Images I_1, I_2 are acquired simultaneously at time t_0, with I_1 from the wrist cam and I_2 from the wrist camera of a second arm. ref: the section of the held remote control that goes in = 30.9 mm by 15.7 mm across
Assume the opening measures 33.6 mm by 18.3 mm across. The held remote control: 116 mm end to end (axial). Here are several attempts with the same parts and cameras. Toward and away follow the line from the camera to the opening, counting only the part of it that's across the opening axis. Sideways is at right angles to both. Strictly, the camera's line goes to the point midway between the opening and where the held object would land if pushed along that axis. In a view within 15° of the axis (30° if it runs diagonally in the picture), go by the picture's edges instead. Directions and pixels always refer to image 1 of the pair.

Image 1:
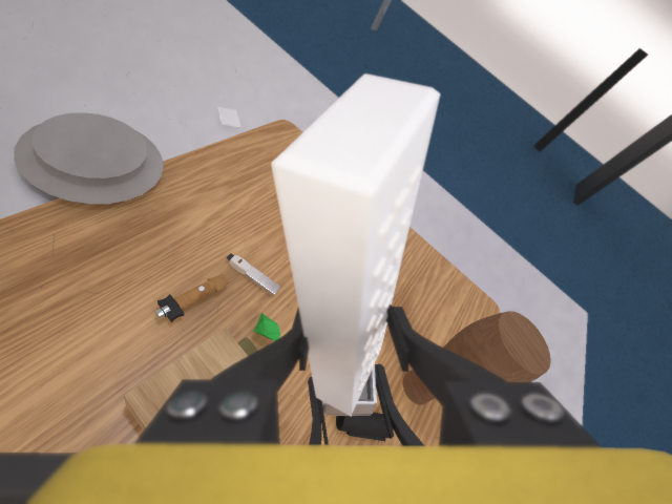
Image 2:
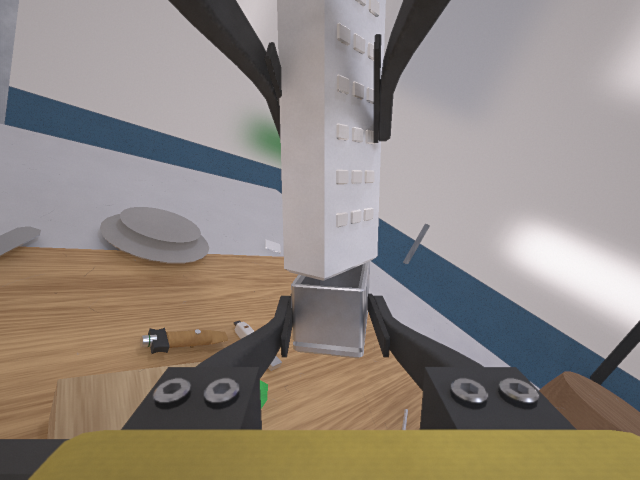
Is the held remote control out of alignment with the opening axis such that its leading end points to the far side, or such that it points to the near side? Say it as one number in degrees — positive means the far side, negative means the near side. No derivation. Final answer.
-3
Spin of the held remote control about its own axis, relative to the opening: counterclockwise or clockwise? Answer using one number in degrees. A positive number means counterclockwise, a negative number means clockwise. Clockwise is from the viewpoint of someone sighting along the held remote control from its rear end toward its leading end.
-27
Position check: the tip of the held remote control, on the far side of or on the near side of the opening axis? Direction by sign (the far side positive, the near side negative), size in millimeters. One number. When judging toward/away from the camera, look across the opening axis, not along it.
-7.2
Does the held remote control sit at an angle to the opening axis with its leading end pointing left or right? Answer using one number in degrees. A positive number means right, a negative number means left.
1
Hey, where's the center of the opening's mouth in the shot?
(348, 358)
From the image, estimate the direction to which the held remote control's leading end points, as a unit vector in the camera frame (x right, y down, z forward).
[0.01, 0.63, 0.77]

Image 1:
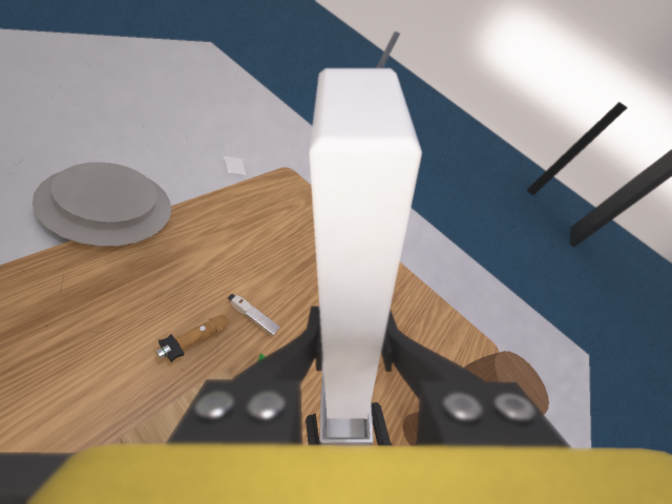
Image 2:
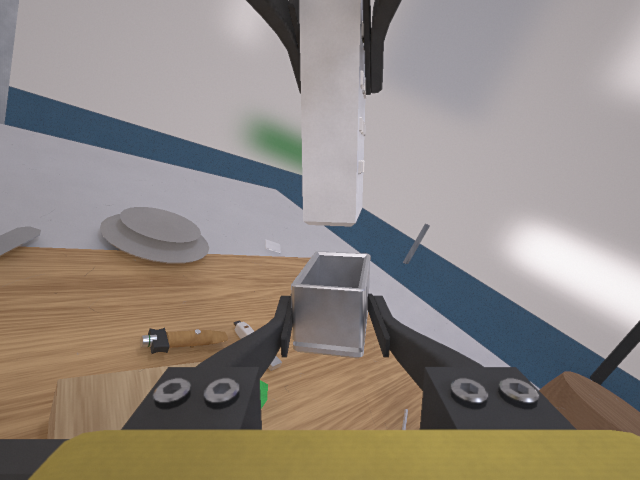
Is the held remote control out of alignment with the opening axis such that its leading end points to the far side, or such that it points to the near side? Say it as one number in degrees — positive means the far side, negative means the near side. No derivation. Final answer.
0
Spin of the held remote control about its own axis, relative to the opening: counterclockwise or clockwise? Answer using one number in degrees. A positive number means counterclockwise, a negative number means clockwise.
0
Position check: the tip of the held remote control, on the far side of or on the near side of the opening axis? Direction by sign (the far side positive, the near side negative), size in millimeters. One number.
0.0
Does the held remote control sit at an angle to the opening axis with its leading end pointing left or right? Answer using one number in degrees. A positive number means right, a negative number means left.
0
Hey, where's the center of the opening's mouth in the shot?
(345, 396)
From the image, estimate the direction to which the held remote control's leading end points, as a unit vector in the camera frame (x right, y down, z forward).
[0.00, 0.69, 0.72]

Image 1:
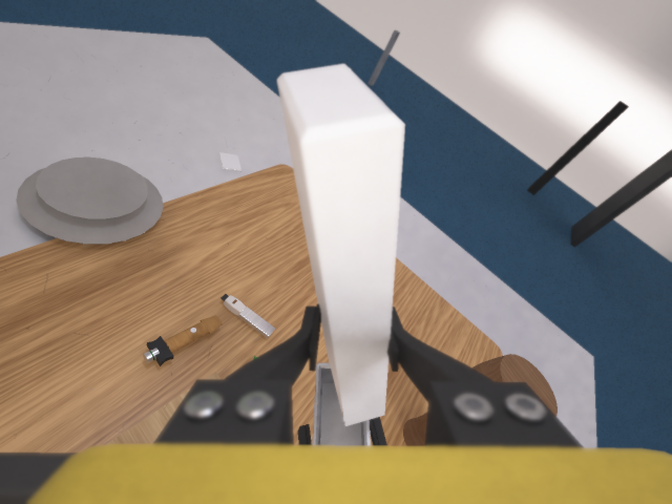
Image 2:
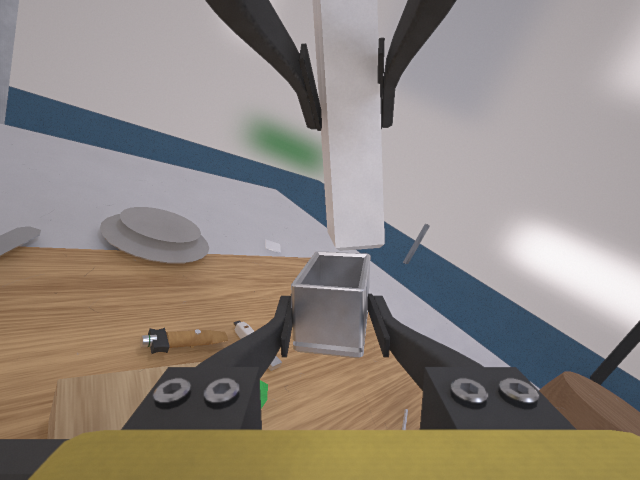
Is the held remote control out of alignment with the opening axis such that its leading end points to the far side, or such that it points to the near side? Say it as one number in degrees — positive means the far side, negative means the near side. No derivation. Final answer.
-2
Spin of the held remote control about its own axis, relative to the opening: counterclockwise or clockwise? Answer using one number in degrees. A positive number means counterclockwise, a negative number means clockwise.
14
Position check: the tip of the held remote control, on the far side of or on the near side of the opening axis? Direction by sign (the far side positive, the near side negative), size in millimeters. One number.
6.2
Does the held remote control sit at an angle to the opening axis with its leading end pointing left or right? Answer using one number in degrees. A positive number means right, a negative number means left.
4
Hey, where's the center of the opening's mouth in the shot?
(341, 405)
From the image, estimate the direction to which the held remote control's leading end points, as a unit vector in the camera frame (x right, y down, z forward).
[0.07, 0.72, 0.69]

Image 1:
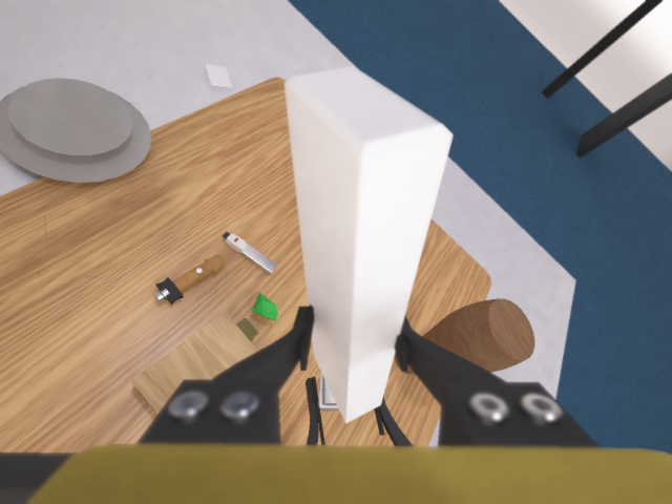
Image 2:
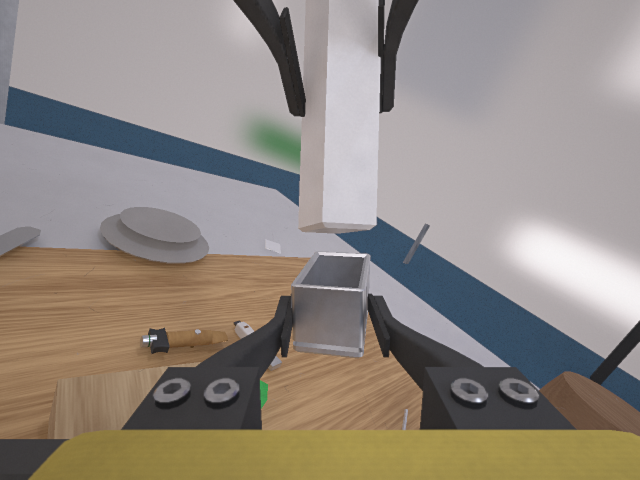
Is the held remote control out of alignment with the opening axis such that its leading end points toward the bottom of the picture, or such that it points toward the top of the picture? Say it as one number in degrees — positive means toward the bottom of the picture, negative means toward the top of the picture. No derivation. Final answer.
16
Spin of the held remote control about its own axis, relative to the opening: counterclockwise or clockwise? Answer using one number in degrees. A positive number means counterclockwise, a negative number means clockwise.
27
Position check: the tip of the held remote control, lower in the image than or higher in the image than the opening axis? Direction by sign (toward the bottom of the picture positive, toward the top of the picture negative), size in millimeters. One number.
8.8
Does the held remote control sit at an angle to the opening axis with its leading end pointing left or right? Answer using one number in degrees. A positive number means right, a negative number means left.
1
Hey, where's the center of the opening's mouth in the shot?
(344, 364)
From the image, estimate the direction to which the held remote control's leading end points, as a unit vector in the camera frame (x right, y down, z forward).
[0.00, 0.69, 0.72]

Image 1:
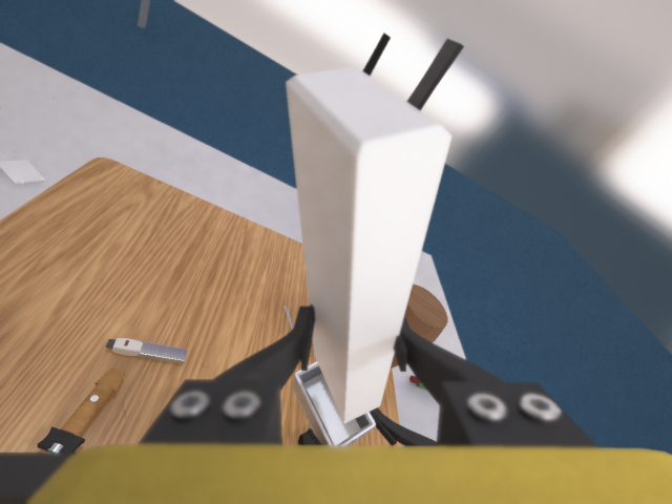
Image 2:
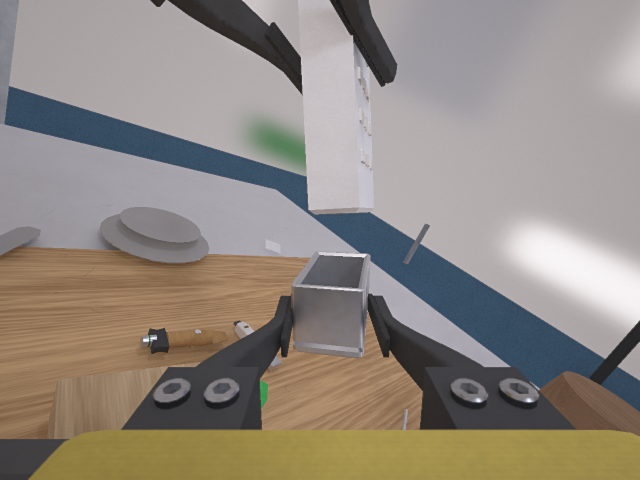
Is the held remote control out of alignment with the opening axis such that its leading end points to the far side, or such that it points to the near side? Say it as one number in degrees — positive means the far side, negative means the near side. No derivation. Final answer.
-1
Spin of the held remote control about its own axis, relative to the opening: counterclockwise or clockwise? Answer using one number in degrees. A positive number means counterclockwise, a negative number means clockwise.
-6
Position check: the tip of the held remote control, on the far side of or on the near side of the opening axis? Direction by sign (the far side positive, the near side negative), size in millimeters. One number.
3.1
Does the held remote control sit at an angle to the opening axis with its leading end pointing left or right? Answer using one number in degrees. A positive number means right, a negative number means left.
10
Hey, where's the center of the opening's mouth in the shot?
(334, 398)
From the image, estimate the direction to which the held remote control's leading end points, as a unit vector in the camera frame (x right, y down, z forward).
[0.00, 0.69, 0.72]

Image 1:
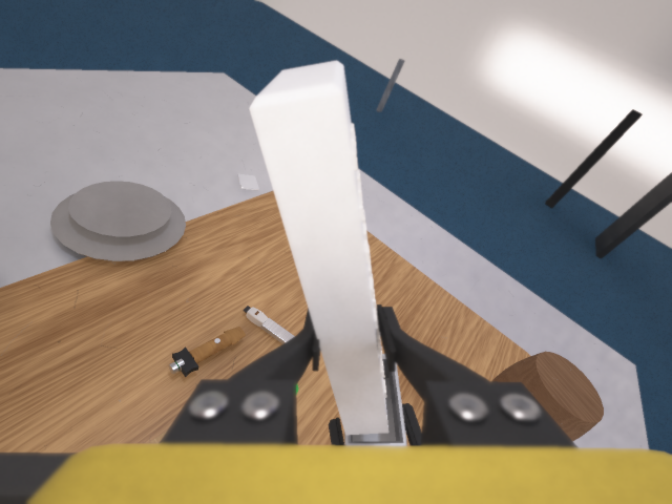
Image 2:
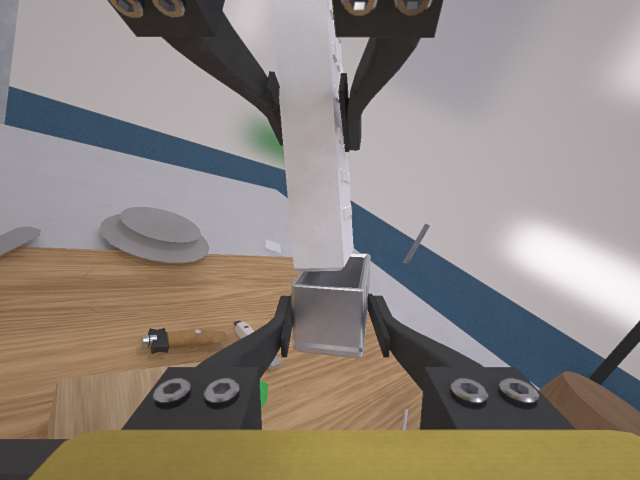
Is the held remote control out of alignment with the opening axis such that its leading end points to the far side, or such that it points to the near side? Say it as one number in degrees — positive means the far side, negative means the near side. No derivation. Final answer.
-6
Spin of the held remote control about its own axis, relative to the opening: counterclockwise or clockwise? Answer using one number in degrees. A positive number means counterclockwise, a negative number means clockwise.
0
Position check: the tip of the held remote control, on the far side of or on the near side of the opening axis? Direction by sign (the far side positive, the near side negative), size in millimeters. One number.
-1.2
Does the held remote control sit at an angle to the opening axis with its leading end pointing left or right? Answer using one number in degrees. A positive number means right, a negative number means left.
6
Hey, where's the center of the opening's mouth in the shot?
(372, 395)
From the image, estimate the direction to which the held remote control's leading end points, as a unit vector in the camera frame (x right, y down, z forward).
[0.16, 0.80, 0.58]
